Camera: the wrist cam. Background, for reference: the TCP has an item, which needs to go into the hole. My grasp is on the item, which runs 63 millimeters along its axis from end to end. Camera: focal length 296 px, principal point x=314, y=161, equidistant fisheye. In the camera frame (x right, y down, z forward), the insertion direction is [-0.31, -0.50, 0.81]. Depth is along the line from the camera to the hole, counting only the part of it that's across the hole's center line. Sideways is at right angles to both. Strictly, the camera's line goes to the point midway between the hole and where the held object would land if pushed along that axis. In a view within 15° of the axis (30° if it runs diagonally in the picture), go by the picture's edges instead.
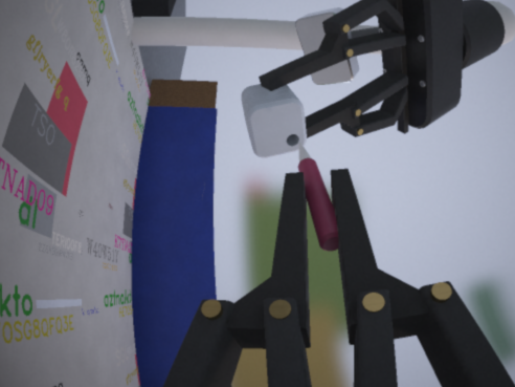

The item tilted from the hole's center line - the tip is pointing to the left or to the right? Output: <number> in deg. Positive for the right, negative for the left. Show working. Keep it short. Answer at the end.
Tip at x=300, y=143
50 mm back along its center line: x=323, y=215
If it were straight, that would be at x=341, y=215
The difference has a component of 15.8 px to the left
At about 3.15 px/mm, that's 15.8 / 3.15 = 5.0 mm
Its rear end leans asin(5.0 / 50) = 6° that way, so its tip points to the right
Final answer: 6

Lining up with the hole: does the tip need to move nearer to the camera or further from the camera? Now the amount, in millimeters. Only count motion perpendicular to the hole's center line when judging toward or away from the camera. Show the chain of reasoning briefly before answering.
Tip at x=300, y=143, hole at x=292, y=140
Gap along the axis ≈ 15.8 mm
Pushed straight in, it lands at x=291, y=129
Its miss has a component of 10.0 px nearer to the camera
Scale that way ≈ 1.72 px/mm
Offset = 10.0 / 1.72 = 5.8 mm
Final answer: 5.8 mm further

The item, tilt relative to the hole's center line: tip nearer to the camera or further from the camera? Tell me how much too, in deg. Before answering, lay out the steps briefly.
If it were straight, the item would be seen about 32° from end-on
It's seen about 28° from end-on
Its rear end leans 32 - 28 = 4° nearer to the camera, so its tip points further from the camera
Final answer: 4° further

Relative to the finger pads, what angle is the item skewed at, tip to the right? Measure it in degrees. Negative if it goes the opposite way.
-9

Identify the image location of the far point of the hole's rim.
x=295, y=145

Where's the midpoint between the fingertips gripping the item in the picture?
x=317, y=185

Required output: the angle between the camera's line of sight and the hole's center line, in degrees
31

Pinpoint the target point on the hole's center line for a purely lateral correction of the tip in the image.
x=301, y=155
